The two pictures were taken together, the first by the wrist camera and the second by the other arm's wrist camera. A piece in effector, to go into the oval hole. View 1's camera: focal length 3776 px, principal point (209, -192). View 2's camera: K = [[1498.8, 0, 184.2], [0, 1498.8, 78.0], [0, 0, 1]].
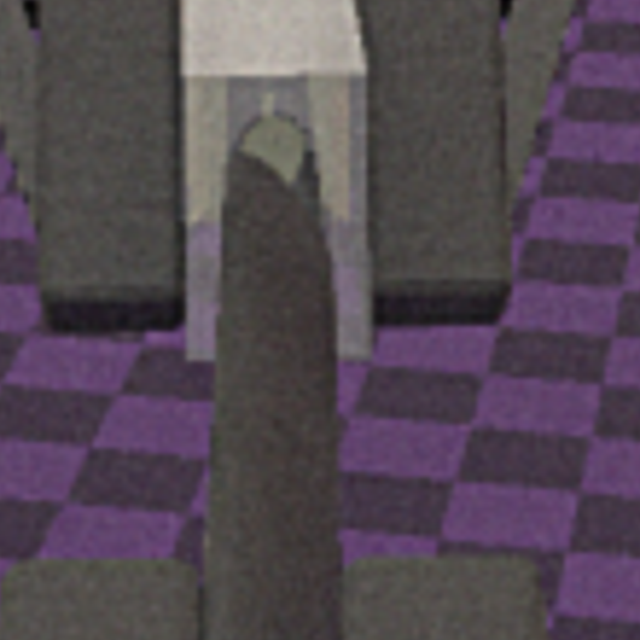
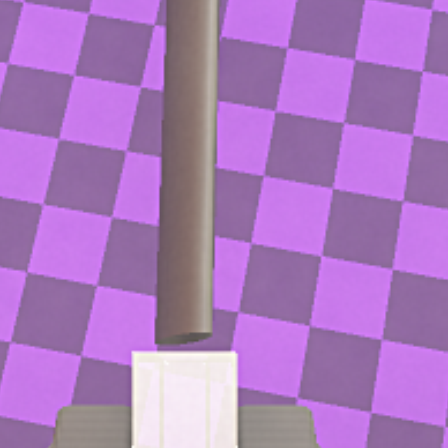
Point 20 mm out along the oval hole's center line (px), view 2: (184, 125)
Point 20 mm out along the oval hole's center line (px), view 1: (286, 361)
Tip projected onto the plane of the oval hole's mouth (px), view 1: (279, 214)
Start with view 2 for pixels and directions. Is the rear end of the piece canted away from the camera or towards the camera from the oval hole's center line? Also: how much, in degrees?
5.6° away
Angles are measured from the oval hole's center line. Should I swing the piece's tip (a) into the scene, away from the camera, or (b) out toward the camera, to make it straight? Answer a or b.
a
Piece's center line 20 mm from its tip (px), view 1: (277, 417)
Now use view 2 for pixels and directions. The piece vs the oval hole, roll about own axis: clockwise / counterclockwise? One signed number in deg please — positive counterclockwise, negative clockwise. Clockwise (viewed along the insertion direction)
31.2
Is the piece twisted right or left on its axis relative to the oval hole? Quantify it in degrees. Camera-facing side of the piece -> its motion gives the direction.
31.2° right
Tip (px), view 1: (280, 224)
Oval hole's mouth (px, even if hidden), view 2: (184, 358)
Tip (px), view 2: (182, 339)
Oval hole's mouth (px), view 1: (276, 217)
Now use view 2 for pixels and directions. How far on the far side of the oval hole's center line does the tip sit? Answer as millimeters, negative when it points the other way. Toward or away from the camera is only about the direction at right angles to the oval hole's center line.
0
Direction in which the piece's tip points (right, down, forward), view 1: [0.02, -0.28, 0.96]
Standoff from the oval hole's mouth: 2 mm
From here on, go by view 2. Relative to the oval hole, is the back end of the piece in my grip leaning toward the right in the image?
Yes
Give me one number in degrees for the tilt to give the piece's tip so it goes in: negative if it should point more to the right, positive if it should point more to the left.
-1.6°
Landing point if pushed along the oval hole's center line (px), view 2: (182, 357)
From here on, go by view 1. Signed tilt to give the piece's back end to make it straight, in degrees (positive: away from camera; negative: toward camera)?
-5.5°
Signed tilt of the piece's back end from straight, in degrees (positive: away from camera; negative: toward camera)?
+5.5°
